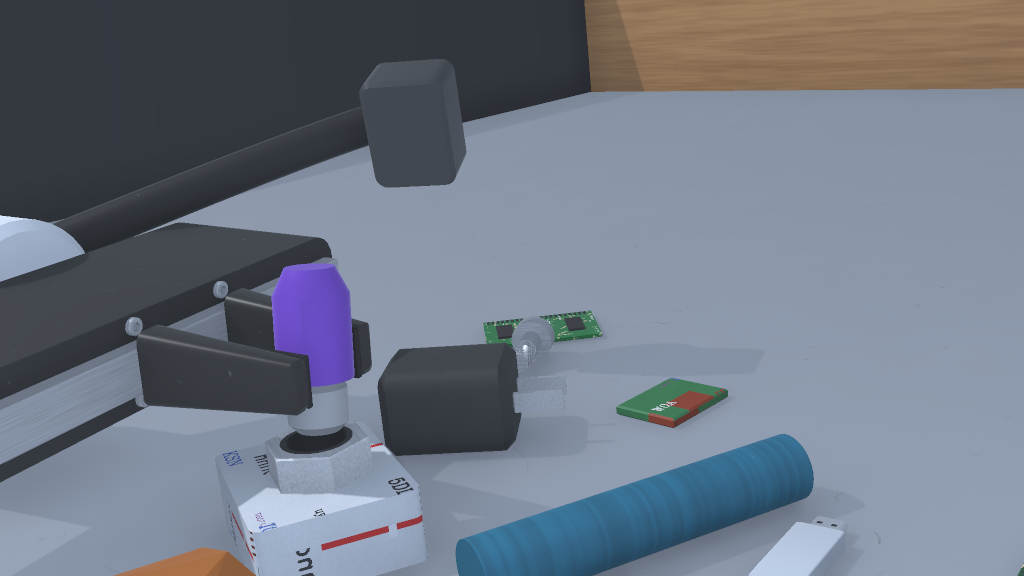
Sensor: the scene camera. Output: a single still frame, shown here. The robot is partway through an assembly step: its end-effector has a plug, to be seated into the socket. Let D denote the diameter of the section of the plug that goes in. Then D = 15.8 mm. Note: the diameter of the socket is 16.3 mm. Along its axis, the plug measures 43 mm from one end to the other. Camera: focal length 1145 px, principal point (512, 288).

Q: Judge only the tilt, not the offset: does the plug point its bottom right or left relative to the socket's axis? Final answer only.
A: Left
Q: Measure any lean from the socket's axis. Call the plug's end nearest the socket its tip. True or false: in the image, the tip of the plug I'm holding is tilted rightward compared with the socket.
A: False
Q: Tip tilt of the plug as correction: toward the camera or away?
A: As correction, the tip should be tilted 6° away from the camera.
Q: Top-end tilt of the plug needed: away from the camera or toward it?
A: The top end needs tilting 6° toward the camera.
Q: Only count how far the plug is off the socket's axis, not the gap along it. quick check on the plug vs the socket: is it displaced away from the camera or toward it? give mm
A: away from the camera, 1.1 mm
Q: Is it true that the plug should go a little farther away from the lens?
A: No
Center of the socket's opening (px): (316, 438)
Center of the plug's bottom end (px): (319, 429)
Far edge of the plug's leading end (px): (318, 424)
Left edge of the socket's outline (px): (285, 444)
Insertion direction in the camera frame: [0.10, 0.96, 0.27]
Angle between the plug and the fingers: 86°
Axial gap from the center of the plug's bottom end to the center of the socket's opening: 2.0 mm
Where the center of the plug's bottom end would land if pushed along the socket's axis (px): (320, 436)
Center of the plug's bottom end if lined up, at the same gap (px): (315, 432)
